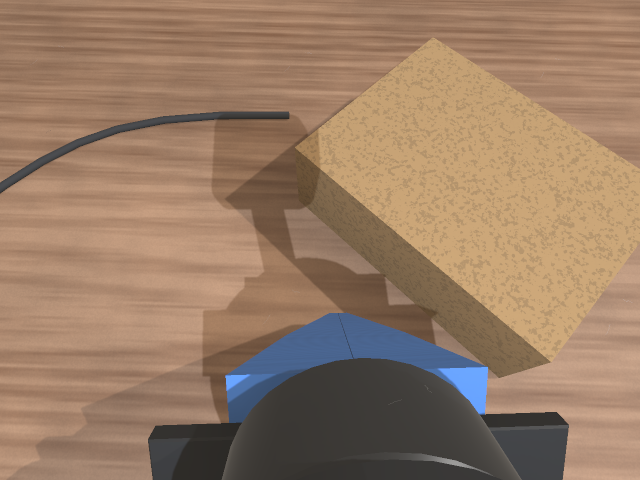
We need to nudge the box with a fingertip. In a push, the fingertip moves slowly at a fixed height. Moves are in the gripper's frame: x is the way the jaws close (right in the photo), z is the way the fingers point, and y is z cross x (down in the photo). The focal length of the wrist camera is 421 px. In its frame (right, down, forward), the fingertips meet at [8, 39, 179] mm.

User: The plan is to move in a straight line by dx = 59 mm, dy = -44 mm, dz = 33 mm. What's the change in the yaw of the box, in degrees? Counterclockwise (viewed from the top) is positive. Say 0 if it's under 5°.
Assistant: 0

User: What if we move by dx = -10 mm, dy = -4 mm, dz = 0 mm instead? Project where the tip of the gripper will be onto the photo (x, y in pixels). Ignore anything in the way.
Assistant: [315, 322]

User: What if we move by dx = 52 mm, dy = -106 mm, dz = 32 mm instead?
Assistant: [445, 78]

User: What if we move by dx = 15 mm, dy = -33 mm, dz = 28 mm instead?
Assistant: [365, 241]

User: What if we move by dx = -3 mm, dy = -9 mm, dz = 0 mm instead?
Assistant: [330, 311]
